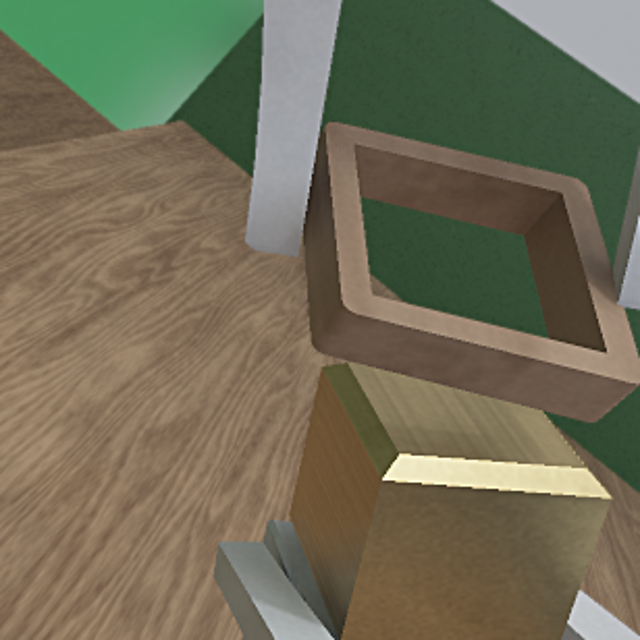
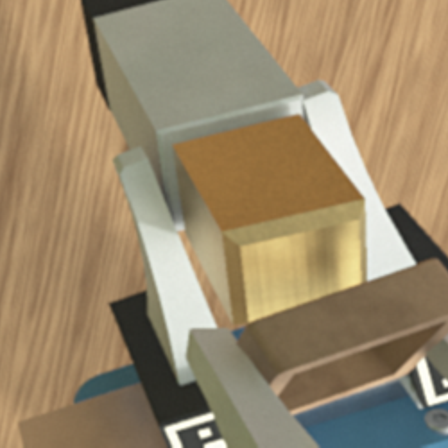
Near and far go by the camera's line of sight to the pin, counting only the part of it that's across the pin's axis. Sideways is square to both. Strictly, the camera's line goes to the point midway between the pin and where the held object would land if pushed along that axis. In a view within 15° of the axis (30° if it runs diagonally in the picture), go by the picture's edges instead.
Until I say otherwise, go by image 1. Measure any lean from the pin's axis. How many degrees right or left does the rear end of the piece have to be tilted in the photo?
17.6° left.
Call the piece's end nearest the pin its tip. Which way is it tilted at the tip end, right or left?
left
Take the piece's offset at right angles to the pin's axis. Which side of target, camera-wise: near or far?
Far.
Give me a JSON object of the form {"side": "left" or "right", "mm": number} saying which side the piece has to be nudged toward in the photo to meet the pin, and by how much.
{"side": "right", "mm": 5.2}
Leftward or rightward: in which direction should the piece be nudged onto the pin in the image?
Rightward
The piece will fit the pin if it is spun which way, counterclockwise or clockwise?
counterclockwise
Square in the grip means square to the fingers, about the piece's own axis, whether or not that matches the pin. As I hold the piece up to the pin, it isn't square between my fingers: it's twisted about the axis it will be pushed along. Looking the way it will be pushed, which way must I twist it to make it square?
Clockwise
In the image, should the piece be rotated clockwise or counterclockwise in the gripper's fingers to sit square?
clockwise
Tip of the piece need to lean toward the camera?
Yes
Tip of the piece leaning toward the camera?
No
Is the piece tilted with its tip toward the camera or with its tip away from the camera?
It's tilted 17.0° with its tip away from the camera.
